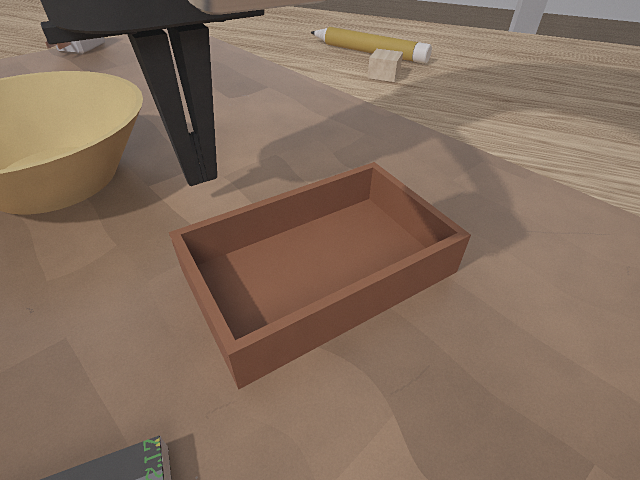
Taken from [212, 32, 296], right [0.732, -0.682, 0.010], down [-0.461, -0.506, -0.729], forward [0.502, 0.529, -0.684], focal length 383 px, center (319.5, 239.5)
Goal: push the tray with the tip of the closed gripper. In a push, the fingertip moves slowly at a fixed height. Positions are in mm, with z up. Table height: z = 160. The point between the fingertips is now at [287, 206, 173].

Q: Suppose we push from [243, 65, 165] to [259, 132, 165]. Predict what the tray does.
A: It slides, and turns clockwise by about 25° (seen from above).
